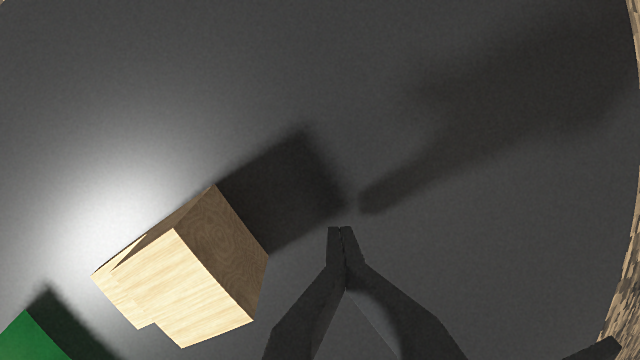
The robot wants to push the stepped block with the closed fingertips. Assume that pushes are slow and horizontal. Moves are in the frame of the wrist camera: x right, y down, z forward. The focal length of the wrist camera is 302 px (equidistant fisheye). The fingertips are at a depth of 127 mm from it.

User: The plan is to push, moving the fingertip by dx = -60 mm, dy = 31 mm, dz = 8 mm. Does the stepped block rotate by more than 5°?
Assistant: Yes
